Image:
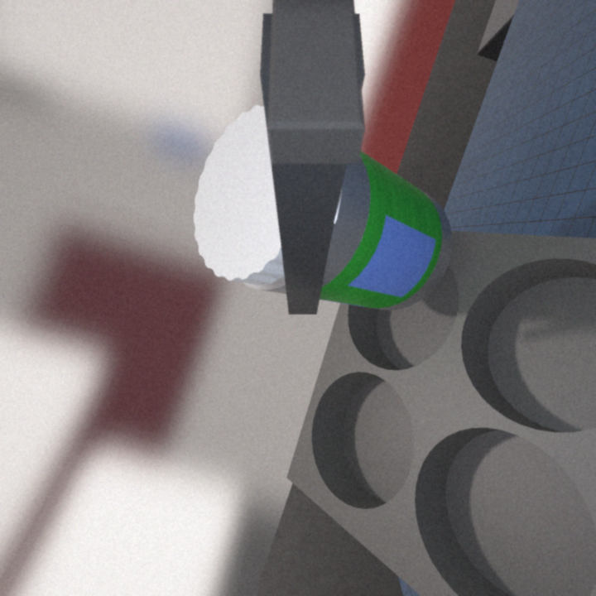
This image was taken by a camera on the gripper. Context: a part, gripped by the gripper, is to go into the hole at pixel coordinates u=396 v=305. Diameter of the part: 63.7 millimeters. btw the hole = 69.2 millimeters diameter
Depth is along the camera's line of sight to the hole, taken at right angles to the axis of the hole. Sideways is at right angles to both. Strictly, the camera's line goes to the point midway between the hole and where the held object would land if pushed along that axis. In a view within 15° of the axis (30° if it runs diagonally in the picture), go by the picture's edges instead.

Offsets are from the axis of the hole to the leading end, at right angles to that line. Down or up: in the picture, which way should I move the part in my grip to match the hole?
down
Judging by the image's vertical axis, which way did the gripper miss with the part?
Up
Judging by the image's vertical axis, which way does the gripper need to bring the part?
Down
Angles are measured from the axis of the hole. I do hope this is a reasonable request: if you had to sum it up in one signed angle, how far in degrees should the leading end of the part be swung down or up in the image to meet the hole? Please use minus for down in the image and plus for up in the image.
-5°
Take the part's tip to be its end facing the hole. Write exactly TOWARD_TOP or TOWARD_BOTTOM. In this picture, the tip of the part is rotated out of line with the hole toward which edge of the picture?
TOWARD_TOP
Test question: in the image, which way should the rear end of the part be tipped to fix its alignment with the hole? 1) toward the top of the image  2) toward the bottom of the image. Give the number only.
1
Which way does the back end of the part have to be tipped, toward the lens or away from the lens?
Away from the lens
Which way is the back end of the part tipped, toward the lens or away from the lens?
Toward the lens
